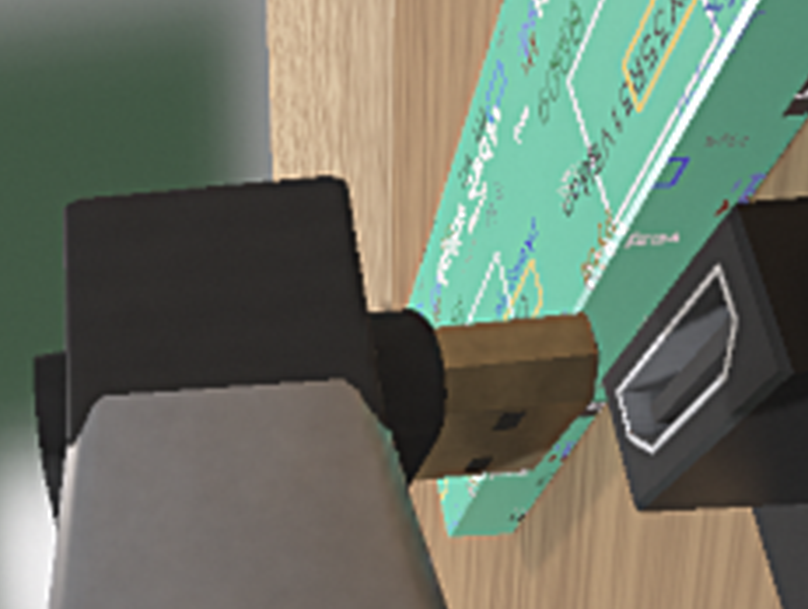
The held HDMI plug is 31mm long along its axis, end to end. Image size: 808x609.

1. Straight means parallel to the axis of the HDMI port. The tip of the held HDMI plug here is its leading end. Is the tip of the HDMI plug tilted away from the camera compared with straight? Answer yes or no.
yes

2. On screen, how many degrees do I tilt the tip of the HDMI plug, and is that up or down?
2°, down

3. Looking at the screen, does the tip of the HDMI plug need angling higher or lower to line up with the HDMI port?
Lower

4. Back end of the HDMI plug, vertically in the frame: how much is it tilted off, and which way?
2°, down

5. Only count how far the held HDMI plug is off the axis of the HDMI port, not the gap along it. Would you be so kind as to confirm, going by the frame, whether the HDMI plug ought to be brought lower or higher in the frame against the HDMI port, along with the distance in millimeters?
Higher, 1.3 mm

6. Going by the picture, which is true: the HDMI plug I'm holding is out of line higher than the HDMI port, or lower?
lower

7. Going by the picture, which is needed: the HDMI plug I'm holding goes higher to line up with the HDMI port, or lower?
higher
